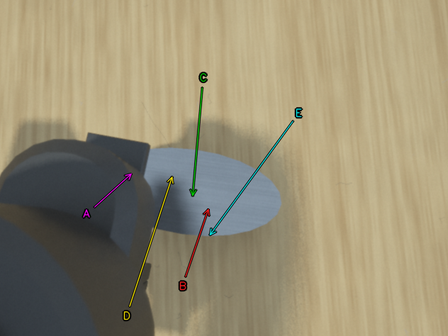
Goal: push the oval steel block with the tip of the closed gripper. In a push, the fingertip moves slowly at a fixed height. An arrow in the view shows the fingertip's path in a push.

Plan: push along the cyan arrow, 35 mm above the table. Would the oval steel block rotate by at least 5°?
Yes.
